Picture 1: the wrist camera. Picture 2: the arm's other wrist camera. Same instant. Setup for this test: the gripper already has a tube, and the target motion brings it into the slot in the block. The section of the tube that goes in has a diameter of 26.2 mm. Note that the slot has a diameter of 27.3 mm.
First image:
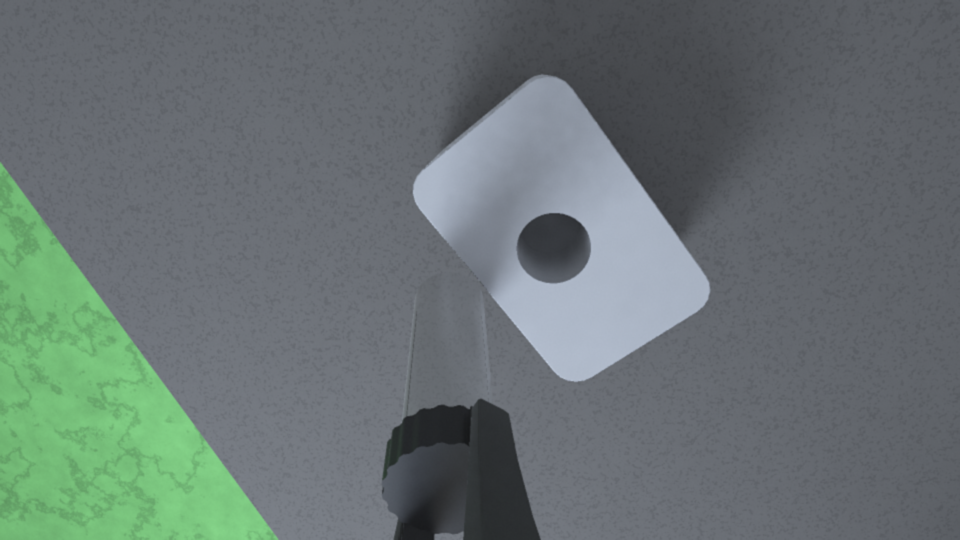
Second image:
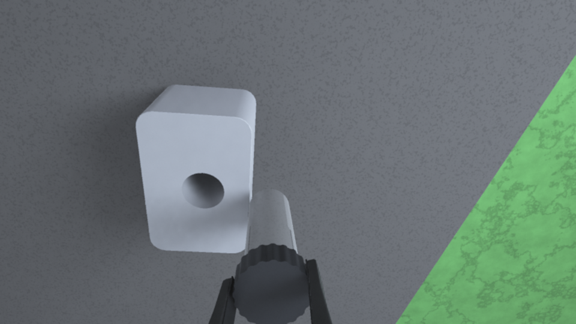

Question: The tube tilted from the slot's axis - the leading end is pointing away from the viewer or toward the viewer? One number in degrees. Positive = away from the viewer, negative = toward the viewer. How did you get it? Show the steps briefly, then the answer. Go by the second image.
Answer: If it were straight, the tube would be seen about 35° from end-on
It's seen about 24° from end-on
Its back end leans 35 - 24 = 11° toward the viewer, so its leading end points away from the viewer
So: +11
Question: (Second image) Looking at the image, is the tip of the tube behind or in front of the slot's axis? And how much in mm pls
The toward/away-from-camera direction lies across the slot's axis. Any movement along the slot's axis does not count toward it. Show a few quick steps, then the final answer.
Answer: The second image: leading end at (269, 206), slot at (203, 191)
The first image: leading end at (449, 300), slot at (553, 248)
Let g be the gap along the axis, d the offset away from the second image's camera, and s the offset to the right in the second image
s ≈ 44.0 mm
In the second image it looks -2.5 mm out along the axis: 0.56 g + 0.81 d - 0.14 s = -2.5
In the first image it looks 13.2 mm out along the axis: 0.3 g - 0.89 d + 0.34 s = 13.2
Solving: g = 2.5 mm, d = 2.8 mm
So: 2.8 mm behind
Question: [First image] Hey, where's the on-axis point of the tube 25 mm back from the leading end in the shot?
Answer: (448, 339)
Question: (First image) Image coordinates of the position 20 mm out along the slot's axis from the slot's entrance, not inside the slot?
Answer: (556, 266)
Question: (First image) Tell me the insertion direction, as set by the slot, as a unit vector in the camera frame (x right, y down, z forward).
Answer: [0.09, -0.33, 0.94]
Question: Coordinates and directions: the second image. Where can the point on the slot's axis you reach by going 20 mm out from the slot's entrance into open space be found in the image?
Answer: (197, 209)
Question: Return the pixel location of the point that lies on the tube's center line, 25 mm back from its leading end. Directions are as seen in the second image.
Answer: (269, 224)
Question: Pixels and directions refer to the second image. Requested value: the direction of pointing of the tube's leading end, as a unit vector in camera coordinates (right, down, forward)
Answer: [-0.05, -0.28, 0.96]
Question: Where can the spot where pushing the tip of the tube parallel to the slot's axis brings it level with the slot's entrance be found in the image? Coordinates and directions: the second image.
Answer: (269, 204)
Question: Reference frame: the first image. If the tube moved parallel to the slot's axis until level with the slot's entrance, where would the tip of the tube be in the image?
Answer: (450, 298)
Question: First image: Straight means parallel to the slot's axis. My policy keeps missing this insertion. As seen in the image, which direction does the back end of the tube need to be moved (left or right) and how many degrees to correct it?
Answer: Left, 8 degrees
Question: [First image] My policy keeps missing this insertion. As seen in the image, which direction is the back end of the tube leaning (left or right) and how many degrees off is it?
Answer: Right, 8 degrees
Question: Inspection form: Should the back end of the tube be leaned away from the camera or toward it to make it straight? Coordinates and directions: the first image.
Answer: The back end should be leaned 9° toward the camera.
